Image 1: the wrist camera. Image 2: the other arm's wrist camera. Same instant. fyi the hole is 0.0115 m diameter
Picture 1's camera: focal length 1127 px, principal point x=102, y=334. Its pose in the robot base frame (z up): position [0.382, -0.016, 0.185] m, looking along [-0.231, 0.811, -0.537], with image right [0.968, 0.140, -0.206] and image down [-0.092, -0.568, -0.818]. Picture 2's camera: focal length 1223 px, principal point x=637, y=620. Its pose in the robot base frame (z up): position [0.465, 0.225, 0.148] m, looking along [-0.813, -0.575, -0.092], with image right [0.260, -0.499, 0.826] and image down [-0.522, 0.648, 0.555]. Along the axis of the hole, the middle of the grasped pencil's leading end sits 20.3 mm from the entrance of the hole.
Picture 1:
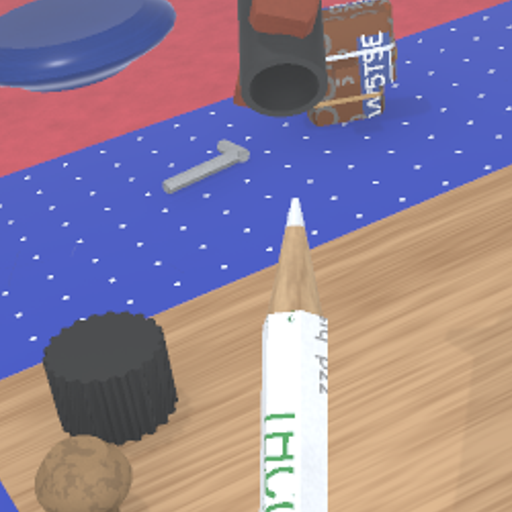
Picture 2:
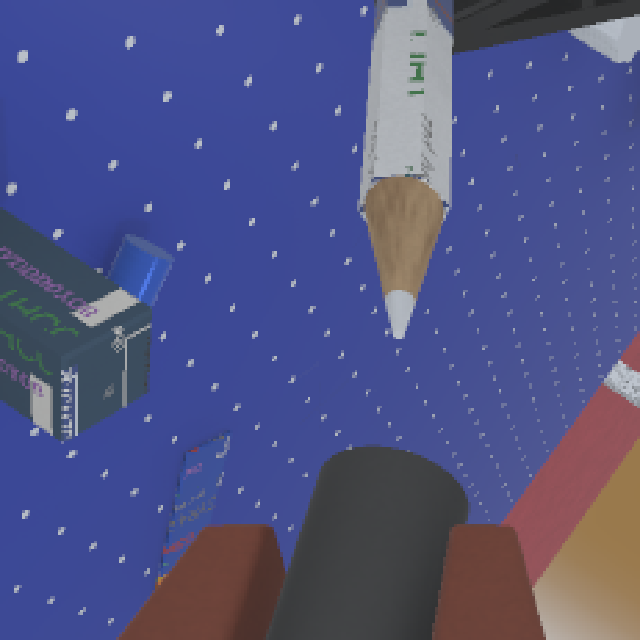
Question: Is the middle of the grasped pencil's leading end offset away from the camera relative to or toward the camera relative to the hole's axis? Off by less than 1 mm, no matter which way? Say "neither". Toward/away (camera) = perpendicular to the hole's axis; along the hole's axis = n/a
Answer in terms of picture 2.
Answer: neither
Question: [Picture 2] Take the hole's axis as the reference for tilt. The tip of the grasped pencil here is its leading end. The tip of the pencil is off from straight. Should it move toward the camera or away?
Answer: away
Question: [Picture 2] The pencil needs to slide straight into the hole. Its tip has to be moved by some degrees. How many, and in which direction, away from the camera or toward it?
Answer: 5 degrees, away from the camera.
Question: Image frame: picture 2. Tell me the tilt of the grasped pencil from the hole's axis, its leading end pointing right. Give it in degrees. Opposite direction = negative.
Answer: +9
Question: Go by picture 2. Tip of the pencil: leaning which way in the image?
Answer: Right
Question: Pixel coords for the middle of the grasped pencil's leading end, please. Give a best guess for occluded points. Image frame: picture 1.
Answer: x=295, y=199
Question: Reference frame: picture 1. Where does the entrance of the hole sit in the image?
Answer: x=284, y=88
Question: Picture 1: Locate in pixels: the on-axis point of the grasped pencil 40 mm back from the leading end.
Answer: x=293, y=441
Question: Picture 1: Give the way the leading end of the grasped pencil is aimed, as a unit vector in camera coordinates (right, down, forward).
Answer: [0.06, -0.94, 0.34]
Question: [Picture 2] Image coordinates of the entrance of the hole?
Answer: x=393, y=497
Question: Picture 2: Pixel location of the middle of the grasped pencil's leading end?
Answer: x=398, y=335
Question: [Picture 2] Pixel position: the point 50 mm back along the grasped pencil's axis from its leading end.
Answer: x=411, y=70
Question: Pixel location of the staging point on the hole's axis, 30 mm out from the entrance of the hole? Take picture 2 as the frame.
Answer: x=451, y=286
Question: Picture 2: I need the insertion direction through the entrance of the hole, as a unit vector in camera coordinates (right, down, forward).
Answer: [-0.10, 0.82, -0.56]
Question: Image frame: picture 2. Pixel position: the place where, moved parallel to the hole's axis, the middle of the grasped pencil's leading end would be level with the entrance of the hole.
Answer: x=353, y=484
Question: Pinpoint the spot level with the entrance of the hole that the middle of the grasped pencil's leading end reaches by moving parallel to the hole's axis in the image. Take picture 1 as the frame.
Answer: x=289, y=103
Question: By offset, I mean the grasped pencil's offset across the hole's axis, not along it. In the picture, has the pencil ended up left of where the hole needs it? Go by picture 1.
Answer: No
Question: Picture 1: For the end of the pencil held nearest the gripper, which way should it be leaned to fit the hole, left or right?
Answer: right
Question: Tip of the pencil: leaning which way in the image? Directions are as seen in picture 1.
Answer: Right
